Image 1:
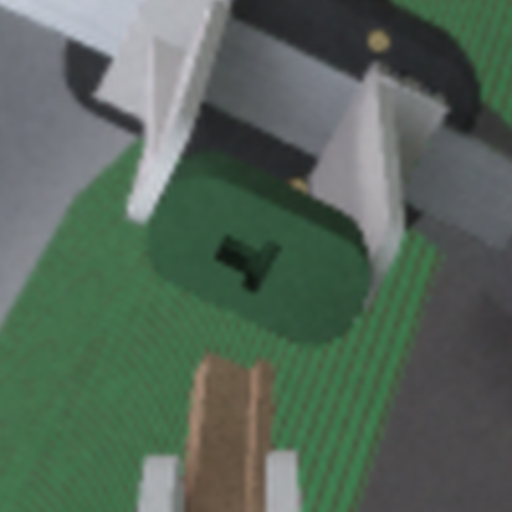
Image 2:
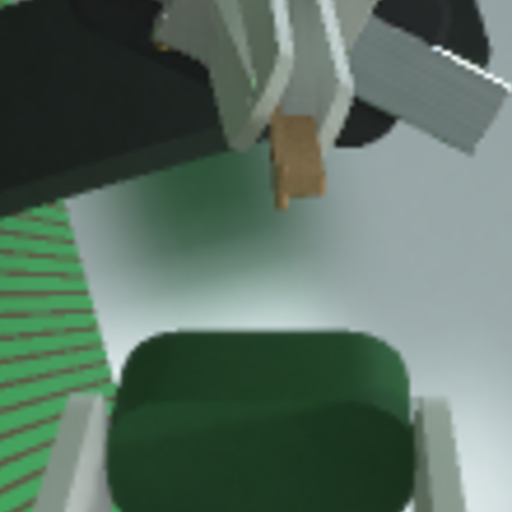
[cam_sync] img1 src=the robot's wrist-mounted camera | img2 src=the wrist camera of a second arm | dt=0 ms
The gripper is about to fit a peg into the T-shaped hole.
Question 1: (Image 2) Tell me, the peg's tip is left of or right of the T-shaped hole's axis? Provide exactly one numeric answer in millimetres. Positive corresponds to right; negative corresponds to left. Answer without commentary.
1

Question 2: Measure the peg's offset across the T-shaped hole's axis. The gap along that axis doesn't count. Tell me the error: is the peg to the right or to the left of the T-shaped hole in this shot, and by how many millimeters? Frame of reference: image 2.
To the right, 1 millimeter

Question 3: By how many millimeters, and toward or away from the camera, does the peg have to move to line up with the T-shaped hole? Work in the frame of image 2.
3 mm away from the camera.

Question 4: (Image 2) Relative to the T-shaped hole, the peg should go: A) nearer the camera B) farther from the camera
B

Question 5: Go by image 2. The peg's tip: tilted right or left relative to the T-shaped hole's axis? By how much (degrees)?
Right, 3 deg

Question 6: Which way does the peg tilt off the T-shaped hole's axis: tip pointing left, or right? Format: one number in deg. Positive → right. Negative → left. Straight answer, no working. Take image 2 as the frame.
3

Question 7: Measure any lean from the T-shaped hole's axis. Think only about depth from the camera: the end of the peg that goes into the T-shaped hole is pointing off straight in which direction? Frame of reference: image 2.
Toward the camera

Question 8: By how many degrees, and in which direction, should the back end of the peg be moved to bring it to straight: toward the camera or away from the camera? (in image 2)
7°, toward the camera
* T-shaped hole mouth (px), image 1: [244, 258]
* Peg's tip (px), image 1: [230, 374]
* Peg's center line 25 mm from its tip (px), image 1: [222, 485]
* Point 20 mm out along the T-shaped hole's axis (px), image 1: [240, 300]
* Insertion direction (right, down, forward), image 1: [-0.01, -0.49, 0.87]
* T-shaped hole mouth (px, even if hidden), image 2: [282, 399]
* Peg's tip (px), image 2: [300, 187]
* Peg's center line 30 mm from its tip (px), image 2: [293, 135]
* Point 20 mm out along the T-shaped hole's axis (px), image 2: [285, 319]
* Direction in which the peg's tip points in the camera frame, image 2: [0.03, 0.52, -0.86]
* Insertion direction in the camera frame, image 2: [-0.02, 0.61, -0.79]
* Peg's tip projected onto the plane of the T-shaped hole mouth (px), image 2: [294, 380]
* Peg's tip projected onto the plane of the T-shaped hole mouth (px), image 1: [243, 239]

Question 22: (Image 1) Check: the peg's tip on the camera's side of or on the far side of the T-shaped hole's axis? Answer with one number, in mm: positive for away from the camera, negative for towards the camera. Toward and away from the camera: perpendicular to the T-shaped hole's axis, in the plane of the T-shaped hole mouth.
-3

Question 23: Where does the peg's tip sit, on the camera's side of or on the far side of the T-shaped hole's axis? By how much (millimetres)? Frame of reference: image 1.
Camera's side, 3 mm
